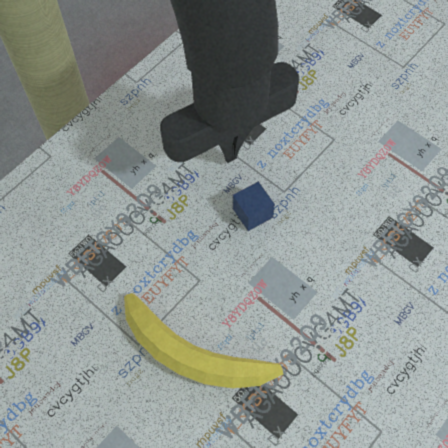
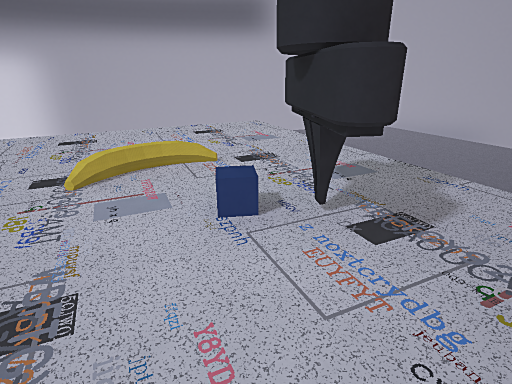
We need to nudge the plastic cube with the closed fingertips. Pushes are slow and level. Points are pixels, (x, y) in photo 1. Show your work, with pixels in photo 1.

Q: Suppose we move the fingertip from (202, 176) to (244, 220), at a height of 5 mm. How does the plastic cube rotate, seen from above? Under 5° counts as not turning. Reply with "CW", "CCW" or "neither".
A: Center of mass: (253, 206)
Looking along the push, its line passes 13 mm right of the center of mass.
Pushing on the right turns it counterclockwise.
Answer: CCW
